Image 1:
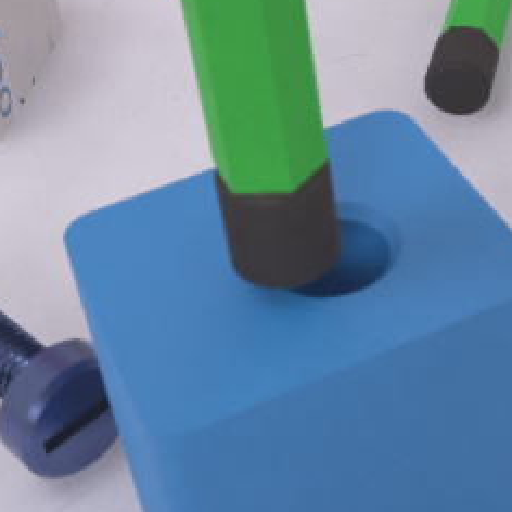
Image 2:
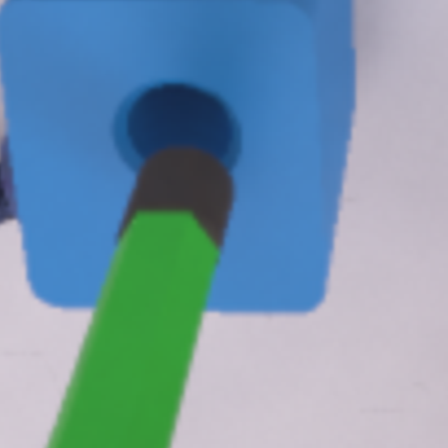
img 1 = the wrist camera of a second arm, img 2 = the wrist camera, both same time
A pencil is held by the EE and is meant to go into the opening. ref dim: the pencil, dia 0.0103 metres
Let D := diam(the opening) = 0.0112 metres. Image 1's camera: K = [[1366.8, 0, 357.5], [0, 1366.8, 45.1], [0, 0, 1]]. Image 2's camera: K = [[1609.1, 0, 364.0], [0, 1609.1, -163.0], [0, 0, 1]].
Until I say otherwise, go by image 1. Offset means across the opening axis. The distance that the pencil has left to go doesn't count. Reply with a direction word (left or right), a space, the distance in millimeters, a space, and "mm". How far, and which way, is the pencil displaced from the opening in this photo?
left 4 mm
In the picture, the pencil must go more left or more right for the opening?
More right
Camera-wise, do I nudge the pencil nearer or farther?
farther
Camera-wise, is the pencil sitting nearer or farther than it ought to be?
nearer
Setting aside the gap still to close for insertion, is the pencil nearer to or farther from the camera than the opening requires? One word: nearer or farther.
nearer
